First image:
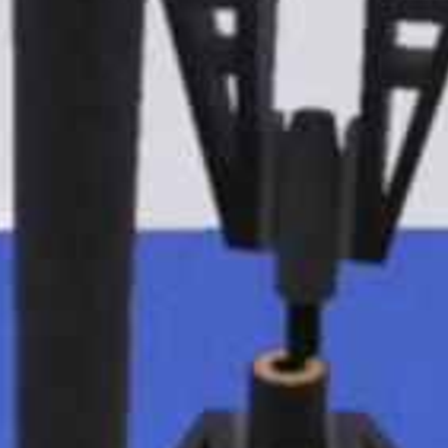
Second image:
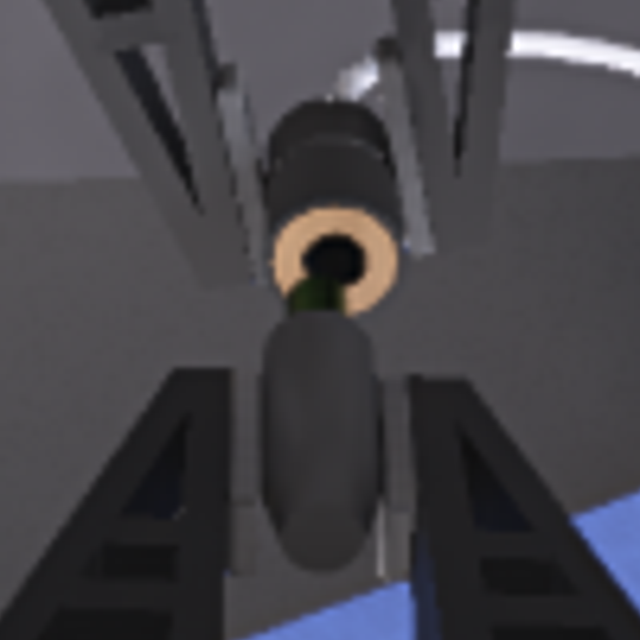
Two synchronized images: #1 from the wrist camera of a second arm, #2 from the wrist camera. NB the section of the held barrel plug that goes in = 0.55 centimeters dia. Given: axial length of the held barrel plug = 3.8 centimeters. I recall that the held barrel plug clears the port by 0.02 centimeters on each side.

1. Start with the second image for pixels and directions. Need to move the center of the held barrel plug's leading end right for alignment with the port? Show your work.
Tip at [316, 297], port at [334, 261]
Gap along the axis ≈ 0.2 mm
Pushed straight in, it lands at [316, 296]
Its miss has a component of 19.3 px left
Scale that way ≈ 11.39 px/mm
Offset = 19.3 / 11.39 = 1.7 mm
Answer: Yes

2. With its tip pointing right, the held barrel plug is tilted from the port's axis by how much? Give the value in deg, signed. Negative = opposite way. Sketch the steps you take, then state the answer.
Tip at [316, 297]
30 mm back along its center line: [321, 479]
If it were straight, that would be at [321, 479]
The difference has a component of 0.0 px left
At about 13.03 px/mm, that's 0.0 / 13.03 = 0.0 mm
Its tail end leans asin(0.0 / 30) = 0° that way
Answer: 0

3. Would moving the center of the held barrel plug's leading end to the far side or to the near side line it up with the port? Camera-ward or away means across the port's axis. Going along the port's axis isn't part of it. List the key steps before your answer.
The second image: tip at [316, 297], port at [334, 261]
The first image: tip at [302, 356], port at [288, 366]
Let g be the gap along the axis, d the offset away from the second image's camera, and s the offset to the right in the second image
s ≈ -1.7 mm
In the second image it looks 3.1 mm out along the axis: 0.46 g + 0.89 d + 0.01 s = 3.1
In the first image it looks 1.6 mm out along the axis: 0.89 g + 0.45 d + 0.05 s = 1.6
Solving: g = 0.2 mm, d = 3.4 mm
Answer: Near side
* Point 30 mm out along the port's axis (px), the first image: [296, 177]
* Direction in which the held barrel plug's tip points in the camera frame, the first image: [-0.02, 0.89, 0.45]
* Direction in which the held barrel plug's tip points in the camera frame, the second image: [0.02, -0.45, 0.89]
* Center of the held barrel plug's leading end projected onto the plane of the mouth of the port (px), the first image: [302, 357]

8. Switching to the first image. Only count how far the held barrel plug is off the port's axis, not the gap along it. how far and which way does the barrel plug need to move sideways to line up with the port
2.0 mm left

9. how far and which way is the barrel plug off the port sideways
2.0 mm right
